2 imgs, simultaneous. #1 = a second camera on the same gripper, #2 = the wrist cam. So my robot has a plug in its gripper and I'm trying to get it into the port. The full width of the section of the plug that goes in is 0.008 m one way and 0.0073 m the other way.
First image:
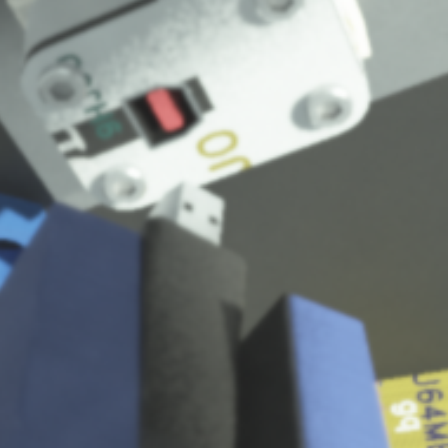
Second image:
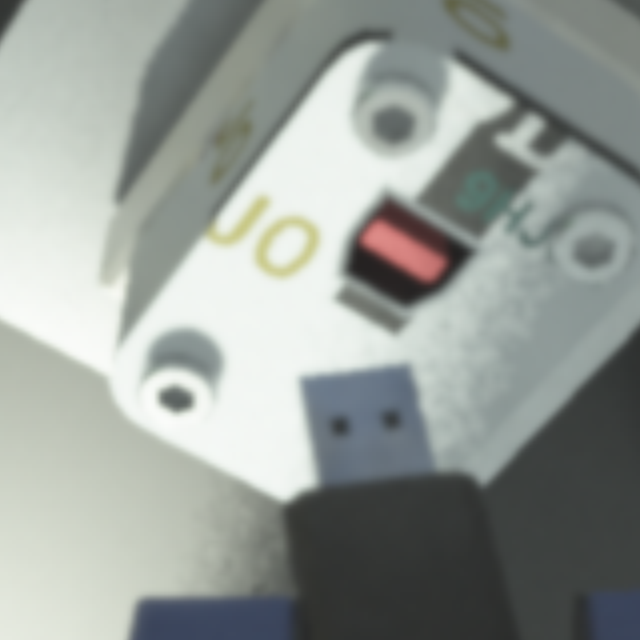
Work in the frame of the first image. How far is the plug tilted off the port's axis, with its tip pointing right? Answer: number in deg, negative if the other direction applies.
6
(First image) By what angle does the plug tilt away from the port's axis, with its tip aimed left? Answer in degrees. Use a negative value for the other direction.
-6
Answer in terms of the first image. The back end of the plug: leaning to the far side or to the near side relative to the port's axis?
Near side
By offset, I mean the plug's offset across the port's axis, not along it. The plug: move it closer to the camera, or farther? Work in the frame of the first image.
Closer
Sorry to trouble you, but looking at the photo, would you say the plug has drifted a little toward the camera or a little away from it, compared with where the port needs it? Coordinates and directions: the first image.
away
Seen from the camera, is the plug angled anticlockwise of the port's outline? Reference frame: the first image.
Yes
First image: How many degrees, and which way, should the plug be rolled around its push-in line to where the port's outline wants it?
36° clockwise.
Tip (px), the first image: [189, 210]
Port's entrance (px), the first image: [164, 114]
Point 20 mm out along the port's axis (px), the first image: [168, 211]
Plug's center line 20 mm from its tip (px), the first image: [176, 304]
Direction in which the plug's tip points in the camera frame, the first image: [0.09, -0.62, 0.78]
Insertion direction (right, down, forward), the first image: [-0.02, -0.73, 0.68]
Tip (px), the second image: [355, 404]
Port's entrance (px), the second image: [403, 257]
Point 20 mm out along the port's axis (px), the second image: [400, 427]
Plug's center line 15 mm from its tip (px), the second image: [388, 560]
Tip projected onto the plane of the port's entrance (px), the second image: [361, 255]
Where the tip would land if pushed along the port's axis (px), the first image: [184, 124]
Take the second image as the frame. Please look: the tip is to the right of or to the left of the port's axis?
Left
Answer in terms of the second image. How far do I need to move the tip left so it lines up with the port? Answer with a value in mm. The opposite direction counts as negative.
-3.2
